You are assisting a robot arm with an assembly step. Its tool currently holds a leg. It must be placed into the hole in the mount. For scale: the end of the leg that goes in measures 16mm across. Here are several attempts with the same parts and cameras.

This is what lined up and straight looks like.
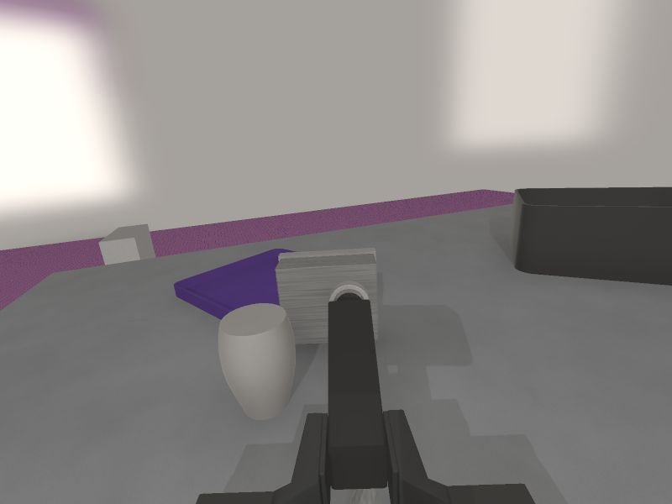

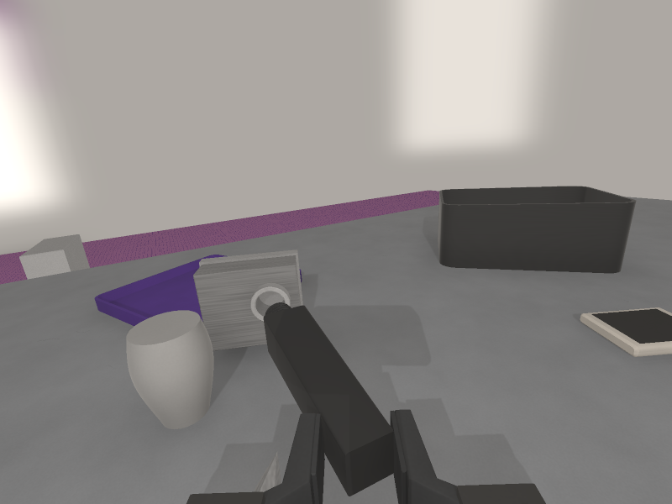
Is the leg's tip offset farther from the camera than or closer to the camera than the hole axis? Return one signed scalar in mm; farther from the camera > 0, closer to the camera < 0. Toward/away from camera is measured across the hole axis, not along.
-1.1
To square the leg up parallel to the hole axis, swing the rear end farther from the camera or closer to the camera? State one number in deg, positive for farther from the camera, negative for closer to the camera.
4
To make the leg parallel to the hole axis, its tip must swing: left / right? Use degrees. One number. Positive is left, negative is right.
-17
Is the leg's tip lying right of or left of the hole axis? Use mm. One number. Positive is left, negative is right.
-5.0
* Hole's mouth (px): x=270, y=305
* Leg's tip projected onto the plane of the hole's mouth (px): x=279, y=304
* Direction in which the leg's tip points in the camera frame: [-0.42, -0.25, 0.87]
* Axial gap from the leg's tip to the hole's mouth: 13.2 mm
